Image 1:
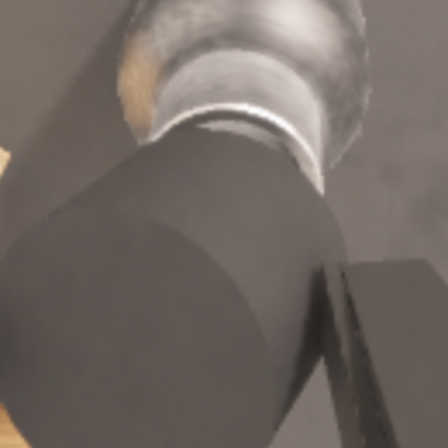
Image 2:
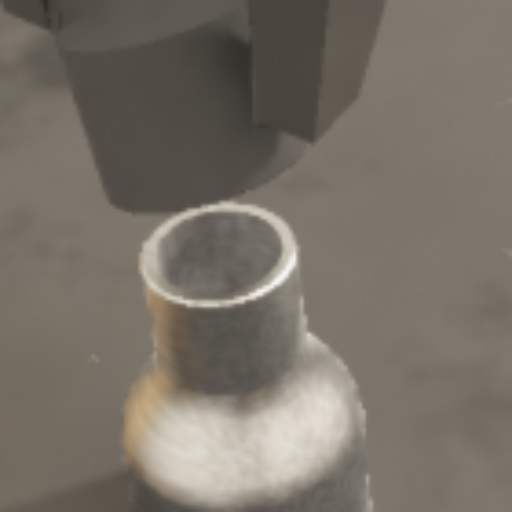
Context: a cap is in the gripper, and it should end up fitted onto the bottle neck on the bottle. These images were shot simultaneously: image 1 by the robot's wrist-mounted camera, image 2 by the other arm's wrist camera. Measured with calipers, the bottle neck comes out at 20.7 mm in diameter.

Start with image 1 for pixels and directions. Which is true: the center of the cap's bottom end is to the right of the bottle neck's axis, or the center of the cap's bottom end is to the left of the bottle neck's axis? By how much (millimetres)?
0.0 mm
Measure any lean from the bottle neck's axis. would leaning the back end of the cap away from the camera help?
yes
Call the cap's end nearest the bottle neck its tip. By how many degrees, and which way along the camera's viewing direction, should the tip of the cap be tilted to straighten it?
4° toward the camera
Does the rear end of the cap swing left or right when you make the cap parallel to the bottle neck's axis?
Right
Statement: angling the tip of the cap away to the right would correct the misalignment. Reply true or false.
false
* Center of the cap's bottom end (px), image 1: (220, 257)
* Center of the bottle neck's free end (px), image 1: (229, 191)
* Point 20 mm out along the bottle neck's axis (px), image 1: (215, 295)
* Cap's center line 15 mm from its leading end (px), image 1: (155, 327)
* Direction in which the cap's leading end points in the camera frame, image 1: [0.38, -0.14, 0.91]
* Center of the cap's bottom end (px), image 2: (208, 167)
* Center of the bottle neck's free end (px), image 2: (218, 251)
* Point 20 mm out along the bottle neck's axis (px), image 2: (201, 128)
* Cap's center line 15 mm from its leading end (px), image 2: (174, 58)
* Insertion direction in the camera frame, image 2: [0.06, 0.81, 0.58]
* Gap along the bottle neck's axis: 13.7 mm
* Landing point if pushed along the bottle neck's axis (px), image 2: (219, 250)
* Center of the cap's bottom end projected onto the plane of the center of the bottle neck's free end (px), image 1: (228, 190)
